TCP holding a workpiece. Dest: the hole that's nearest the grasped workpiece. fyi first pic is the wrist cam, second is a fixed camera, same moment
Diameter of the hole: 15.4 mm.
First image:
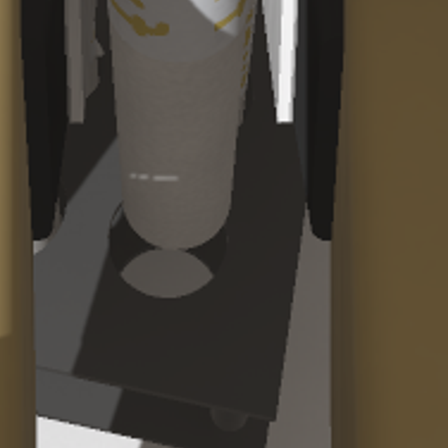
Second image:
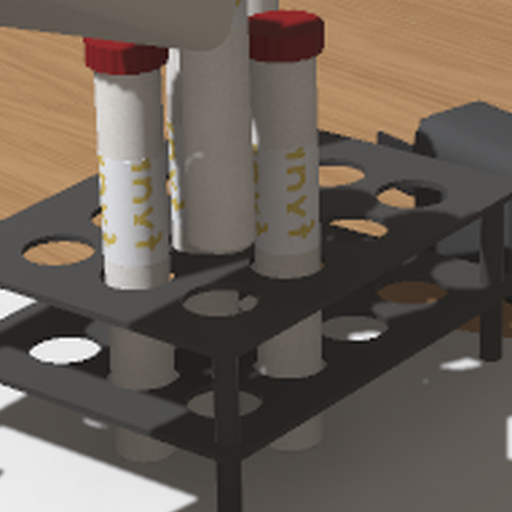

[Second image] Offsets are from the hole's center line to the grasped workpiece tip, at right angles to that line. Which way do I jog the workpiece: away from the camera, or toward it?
away

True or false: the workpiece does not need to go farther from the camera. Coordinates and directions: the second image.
False

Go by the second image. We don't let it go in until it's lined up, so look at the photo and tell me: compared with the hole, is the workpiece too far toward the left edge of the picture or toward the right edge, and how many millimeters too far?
Toward the right edge, 1 mm

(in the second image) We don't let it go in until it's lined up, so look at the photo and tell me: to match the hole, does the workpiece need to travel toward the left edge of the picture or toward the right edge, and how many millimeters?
Toward the left edge, 1 mm
